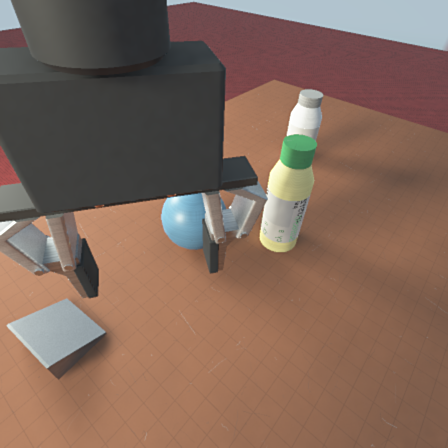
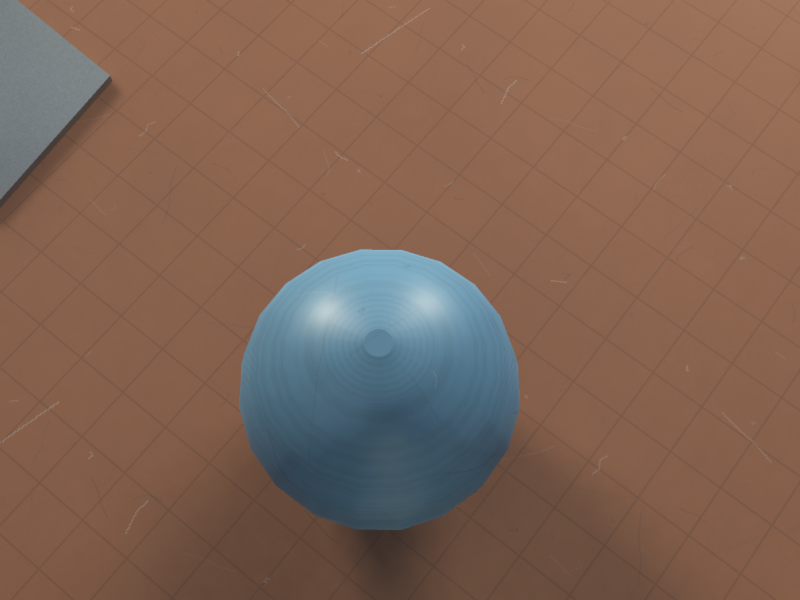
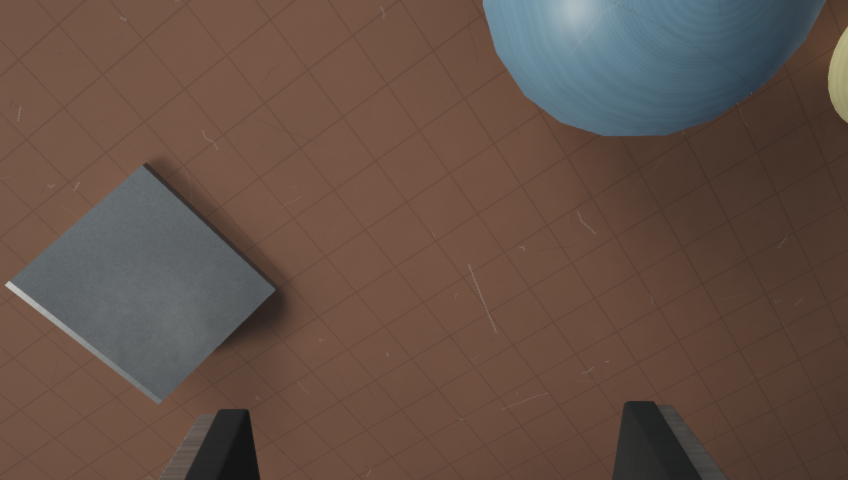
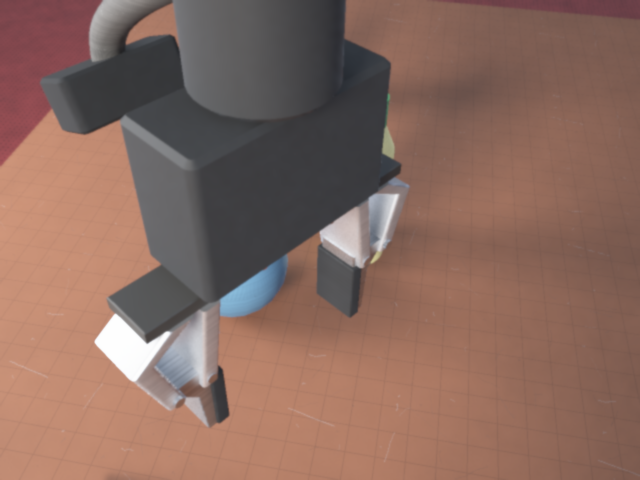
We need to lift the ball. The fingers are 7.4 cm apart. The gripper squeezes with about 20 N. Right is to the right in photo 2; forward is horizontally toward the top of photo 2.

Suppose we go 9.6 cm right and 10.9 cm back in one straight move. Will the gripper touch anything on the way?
Yes
